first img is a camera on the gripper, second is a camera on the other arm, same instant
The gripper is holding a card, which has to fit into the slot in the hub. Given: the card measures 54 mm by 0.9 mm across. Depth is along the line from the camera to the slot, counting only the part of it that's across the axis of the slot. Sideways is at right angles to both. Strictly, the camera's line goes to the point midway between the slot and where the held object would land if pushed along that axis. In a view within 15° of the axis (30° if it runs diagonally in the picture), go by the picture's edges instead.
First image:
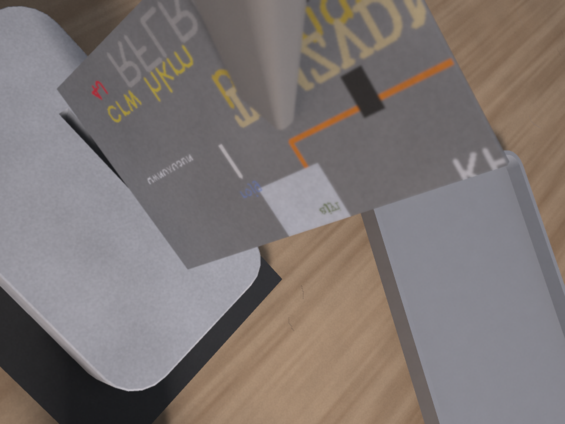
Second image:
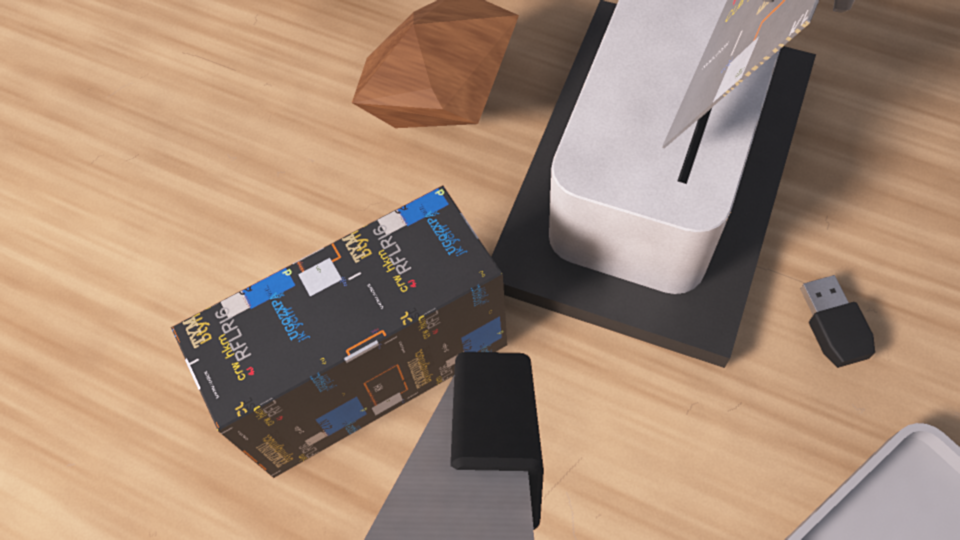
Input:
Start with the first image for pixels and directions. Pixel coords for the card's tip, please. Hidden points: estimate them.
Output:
[126, 182]
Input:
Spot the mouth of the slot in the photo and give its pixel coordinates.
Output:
[134, 186]
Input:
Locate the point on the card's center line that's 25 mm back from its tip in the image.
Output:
[181, 148]
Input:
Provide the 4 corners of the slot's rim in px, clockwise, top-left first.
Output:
[58, 113], [67, 107], [206, 255], [199, 263]
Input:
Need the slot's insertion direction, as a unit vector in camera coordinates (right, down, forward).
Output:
[-0.41, 0.23, 0.88]
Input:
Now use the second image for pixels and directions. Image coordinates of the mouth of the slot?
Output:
[705, 112]
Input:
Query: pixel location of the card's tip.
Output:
[695, 73]
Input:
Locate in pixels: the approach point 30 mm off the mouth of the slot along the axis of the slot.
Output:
[723, 51]
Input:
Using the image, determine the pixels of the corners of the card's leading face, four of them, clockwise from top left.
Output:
[724, 5], [727, 6], [665, 145], [663, 143]
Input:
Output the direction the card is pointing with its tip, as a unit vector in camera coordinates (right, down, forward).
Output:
[-0.15, 0.17, 0.97]
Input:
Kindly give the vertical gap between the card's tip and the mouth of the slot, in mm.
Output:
16.8
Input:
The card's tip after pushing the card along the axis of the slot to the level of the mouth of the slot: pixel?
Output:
[687, 106]
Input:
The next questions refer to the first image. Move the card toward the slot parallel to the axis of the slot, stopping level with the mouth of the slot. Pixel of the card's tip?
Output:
[116, 199]
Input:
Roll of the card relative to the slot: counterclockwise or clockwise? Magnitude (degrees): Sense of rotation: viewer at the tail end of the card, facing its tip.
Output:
3° clockwise
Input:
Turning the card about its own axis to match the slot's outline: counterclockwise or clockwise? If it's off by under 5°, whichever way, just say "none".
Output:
none
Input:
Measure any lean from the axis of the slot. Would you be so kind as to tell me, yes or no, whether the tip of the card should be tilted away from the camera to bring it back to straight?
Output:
Yes
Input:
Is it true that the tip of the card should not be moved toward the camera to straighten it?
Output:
Yes
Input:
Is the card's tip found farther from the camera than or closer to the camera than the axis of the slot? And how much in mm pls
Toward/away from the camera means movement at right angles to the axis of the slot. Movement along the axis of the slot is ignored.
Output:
5.7 mm closer
